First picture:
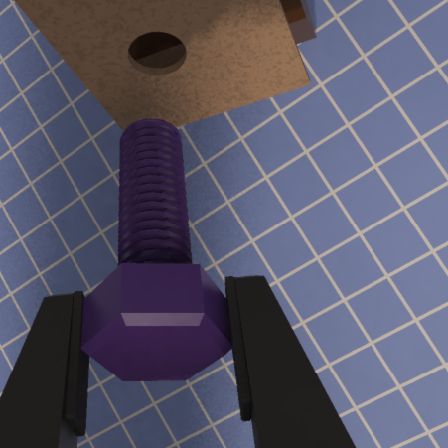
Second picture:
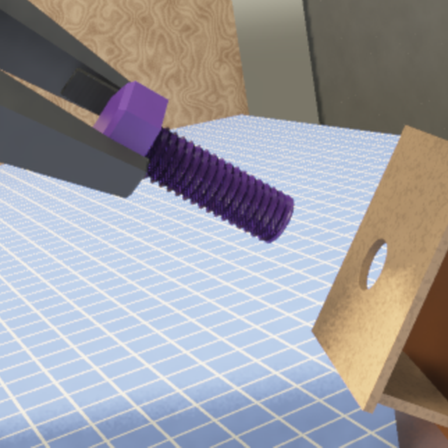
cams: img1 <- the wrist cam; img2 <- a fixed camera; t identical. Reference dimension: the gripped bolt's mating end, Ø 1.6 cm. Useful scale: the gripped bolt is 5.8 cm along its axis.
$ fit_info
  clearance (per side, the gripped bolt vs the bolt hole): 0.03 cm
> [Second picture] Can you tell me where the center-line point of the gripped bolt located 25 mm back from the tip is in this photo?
(207, 181)

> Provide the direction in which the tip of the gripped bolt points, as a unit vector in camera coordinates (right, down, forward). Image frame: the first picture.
[-0.06, -0.73, 0.68]

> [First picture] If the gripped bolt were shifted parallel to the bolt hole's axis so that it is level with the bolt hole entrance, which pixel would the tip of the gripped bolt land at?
(150, 52)

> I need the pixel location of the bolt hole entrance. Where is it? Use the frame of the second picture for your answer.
(372, 264)

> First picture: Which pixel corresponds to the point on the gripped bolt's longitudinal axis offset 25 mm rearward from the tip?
(153, 217)

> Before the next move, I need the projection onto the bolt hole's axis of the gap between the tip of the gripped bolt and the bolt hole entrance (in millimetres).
31.8 mm

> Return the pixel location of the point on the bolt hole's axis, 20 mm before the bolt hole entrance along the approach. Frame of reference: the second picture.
(314, 240)

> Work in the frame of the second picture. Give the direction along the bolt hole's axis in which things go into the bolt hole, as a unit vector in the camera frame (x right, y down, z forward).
[0.85, 0.40, 0.33]

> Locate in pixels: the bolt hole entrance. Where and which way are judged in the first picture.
(157, 54)

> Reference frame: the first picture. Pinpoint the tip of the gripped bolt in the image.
(150, 140)

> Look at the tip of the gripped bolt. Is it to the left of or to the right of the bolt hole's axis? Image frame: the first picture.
Left

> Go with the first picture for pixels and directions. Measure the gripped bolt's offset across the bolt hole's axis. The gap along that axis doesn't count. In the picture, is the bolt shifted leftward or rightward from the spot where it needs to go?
It's shifted leftward.

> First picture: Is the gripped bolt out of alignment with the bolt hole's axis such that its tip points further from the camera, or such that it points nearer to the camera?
Further

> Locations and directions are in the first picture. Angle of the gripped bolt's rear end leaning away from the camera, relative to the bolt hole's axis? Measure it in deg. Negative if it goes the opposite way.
-8

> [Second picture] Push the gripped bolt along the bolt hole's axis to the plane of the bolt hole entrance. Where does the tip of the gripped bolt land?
(373, 258)

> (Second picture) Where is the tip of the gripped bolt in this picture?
(280, 220)
